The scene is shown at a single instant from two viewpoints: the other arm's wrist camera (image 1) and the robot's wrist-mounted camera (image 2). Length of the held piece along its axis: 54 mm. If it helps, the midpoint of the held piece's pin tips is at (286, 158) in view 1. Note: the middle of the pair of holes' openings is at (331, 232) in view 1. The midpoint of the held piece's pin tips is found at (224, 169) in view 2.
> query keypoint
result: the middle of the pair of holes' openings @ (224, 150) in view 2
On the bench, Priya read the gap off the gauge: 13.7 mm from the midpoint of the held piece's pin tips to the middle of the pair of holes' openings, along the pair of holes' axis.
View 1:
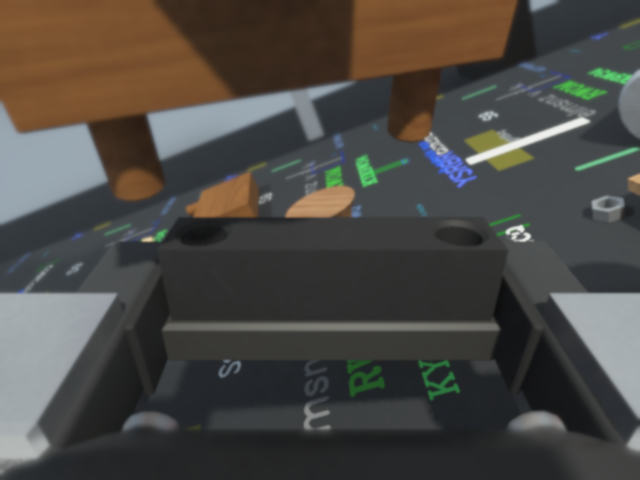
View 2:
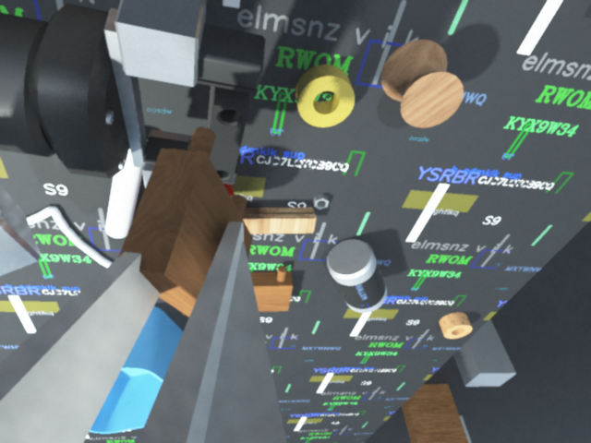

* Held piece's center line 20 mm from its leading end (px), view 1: (278, 25)
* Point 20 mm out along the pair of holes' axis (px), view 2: (222, 192)
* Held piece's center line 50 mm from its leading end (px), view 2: (187, 290)
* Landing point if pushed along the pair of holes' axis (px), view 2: (225, 140)
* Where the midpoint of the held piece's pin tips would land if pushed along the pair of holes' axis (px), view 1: (289, 232)
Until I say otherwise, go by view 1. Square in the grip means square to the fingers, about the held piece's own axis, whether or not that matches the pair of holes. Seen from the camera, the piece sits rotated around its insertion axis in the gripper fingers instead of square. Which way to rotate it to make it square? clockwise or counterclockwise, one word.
clockwise
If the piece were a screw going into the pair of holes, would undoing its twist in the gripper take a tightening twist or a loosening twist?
It would take a tightening twist of 11 degrees.
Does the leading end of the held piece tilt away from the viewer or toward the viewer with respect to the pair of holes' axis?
Away
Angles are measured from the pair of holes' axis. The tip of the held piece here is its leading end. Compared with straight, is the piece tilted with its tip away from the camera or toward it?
It's tilted with its tip away from the camera.
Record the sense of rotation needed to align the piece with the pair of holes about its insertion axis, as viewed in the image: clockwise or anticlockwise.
clockwise
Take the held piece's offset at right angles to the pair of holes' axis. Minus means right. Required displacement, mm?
-8 mm
